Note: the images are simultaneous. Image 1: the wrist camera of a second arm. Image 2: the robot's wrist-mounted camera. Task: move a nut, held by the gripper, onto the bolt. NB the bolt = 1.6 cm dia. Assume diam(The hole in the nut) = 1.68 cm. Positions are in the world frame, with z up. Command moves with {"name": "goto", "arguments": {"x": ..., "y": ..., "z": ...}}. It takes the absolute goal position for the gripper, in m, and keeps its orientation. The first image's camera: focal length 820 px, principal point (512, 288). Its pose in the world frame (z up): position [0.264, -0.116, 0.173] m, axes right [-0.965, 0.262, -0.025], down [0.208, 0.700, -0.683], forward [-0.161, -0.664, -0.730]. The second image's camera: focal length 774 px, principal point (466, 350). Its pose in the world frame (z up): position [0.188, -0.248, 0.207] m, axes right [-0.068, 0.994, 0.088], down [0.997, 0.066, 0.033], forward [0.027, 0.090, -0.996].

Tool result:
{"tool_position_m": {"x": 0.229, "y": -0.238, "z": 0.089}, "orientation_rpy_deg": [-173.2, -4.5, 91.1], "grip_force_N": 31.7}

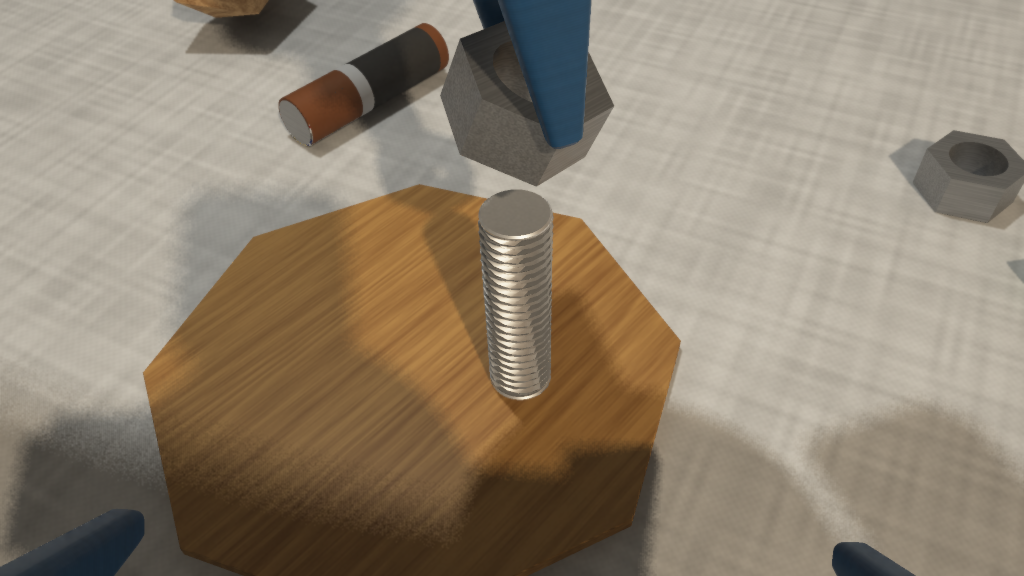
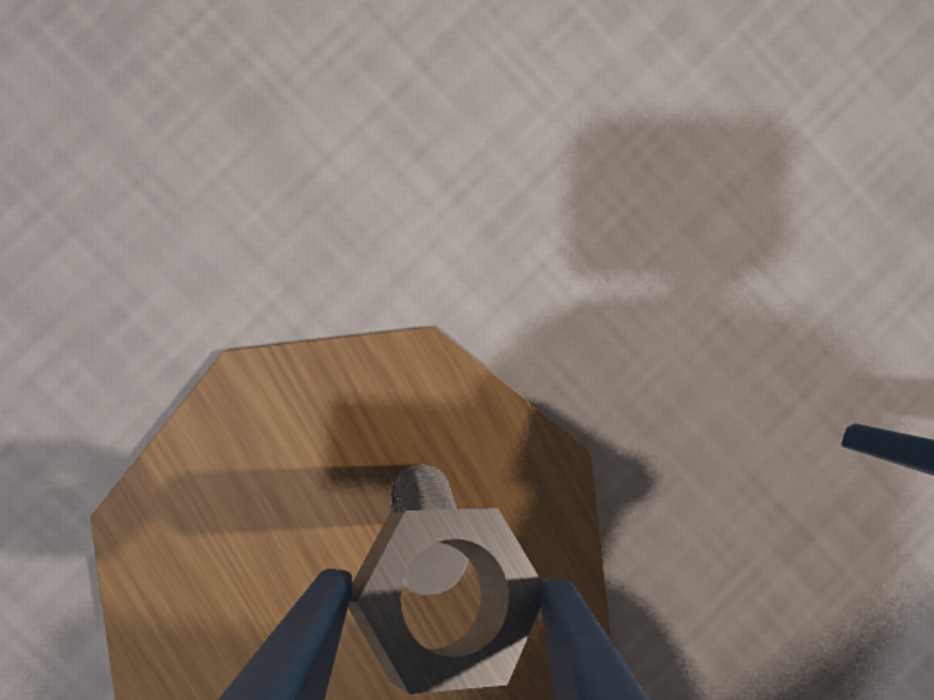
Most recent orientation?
[-173.2, -4.5, 91.1]
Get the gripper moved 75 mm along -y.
{"name": "goto", "arguments": {"x": 0.229, "y": -0.313, "z": 0.089}}
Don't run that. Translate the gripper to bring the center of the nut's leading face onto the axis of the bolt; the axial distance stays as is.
{"name": "goto", "arguments": {"x": 0.229, "y": -0.238, "z": 0.089}}
